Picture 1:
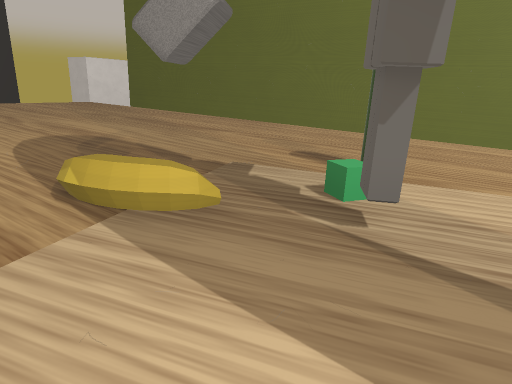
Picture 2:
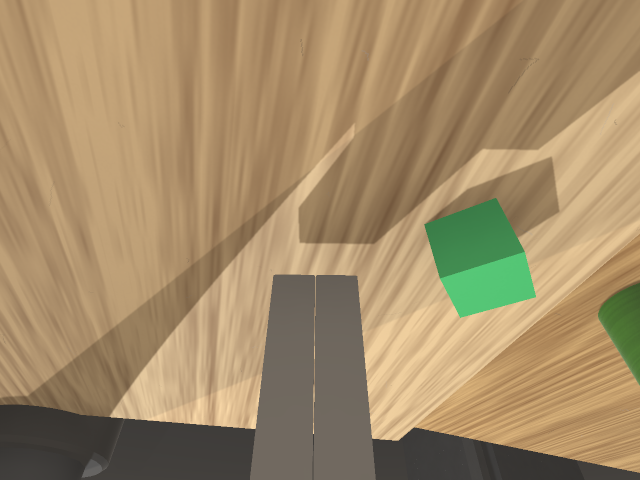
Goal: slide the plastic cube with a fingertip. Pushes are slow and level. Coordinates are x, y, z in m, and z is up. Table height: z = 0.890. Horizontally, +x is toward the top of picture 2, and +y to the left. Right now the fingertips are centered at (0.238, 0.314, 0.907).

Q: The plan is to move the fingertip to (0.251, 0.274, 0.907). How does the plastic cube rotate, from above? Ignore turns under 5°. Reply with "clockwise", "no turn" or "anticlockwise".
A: clockwise
